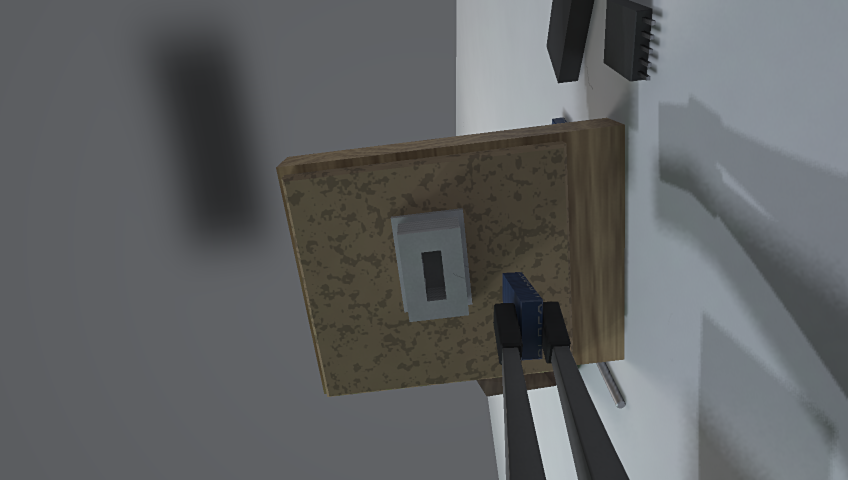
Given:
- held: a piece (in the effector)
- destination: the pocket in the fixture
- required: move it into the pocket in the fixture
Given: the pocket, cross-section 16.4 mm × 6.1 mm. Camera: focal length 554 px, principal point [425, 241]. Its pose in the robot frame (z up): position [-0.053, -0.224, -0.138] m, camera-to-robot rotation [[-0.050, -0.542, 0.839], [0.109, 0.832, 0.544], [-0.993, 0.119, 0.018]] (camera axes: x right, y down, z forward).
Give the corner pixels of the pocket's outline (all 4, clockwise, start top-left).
[420, 252], [441, 250], [446, 299], [427, 301]
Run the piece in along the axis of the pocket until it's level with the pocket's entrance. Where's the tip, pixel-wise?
[505, 281]
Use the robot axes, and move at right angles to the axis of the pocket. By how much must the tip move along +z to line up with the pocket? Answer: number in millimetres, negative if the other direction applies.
22
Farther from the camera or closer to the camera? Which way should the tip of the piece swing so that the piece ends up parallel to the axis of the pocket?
closer
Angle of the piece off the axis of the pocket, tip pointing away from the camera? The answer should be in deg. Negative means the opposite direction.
5
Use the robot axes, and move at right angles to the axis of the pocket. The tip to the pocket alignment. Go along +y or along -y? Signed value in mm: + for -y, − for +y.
4
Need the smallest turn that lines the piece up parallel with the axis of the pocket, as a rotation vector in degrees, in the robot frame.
[-1, 2, -6]
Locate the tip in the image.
[511, 298]
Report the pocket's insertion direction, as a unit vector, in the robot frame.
[0.97, 0.23, 0.00]
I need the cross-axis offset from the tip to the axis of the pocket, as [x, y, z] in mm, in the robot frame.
[1.0, -4.4, 21.5]
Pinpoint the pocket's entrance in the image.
[434, 276]
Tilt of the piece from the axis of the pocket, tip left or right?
left
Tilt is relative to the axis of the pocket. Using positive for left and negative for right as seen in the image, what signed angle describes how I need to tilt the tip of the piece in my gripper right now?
-3°
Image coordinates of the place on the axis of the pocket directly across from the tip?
[435, 292]
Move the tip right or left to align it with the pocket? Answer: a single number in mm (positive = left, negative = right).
21
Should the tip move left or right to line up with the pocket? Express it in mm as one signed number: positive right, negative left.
-21
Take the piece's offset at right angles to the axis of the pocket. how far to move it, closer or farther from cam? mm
closer, 7 mm
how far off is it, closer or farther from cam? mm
farther, 7 mm
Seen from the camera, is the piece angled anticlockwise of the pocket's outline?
No
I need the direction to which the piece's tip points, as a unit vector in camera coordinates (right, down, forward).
[-0.05, -0.24, 0.97]
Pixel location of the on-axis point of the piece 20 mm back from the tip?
[528, 325]
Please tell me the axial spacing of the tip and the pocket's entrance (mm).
12 mm
